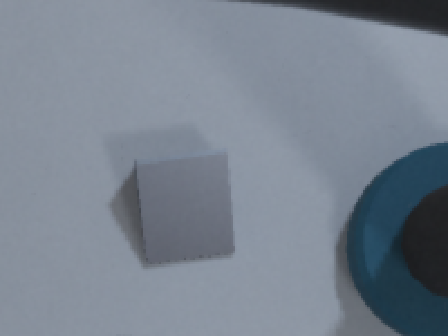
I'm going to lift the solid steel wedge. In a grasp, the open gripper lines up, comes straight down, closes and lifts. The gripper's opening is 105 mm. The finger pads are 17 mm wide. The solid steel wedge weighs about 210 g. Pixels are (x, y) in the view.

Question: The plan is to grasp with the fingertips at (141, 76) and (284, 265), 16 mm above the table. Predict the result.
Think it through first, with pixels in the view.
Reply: Way in: clear.
The fingers overlap it by 10 mm from their tips.
They meet a corner or a slope.
That's too steep for friction to hold.
Answer: It slips out of the fingers as they lift.
